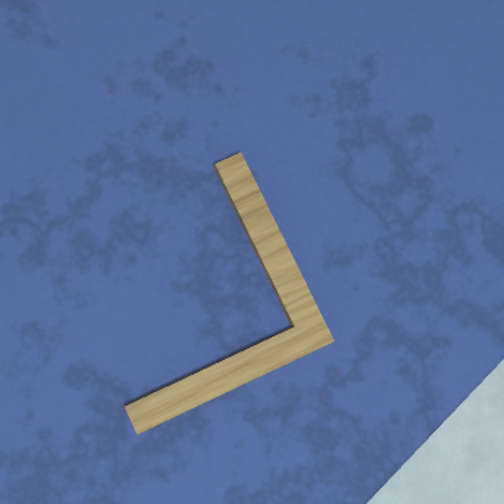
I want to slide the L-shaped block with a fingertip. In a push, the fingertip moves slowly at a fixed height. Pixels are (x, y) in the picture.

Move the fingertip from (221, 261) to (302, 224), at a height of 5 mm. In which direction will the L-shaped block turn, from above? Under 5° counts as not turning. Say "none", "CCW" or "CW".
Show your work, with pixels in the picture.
In the picture, it goes mostly right.
The center of mass is at (246, 311).
The push's line passes above the center of mass.
Pushing right, above the center of mass, turns it clockwise.
Answer: CW
